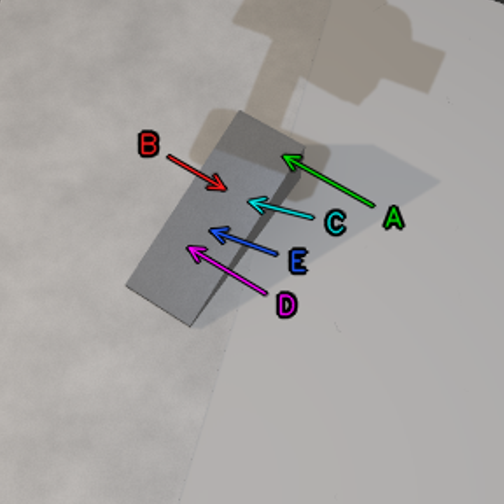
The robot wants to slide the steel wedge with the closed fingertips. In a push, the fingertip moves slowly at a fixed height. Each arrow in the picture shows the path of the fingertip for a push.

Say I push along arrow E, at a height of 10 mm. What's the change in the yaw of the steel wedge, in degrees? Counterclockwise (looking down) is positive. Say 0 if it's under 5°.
-28

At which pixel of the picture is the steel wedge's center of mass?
[231, 200]

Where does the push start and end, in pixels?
From [276, 254] to [212, 230]
